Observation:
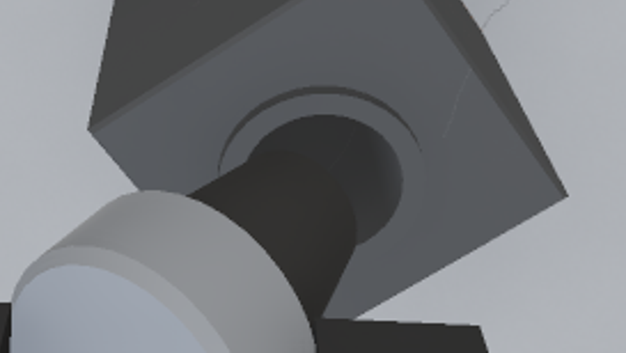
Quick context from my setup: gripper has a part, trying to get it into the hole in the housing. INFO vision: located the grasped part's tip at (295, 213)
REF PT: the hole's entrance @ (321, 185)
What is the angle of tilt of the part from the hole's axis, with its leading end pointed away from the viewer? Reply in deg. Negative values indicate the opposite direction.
9

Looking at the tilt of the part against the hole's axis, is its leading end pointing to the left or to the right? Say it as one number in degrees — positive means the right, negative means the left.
31

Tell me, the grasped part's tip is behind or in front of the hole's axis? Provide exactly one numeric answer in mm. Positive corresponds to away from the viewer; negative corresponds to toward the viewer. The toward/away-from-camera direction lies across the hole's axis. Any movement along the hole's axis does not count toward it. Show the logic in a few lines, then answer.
Leading end at (295, 213), hole at (321, 185)
Gap along the axis ≈ 10.3 mm
Pushed straight in, it lands at (288, 153)
Its miss has a component of 36.9 px toward the viewer
Scale that way ≈ 7.81 px/mm
Offset = 36.9 / 7.81 = 4.7 mm
Answer: -4.7
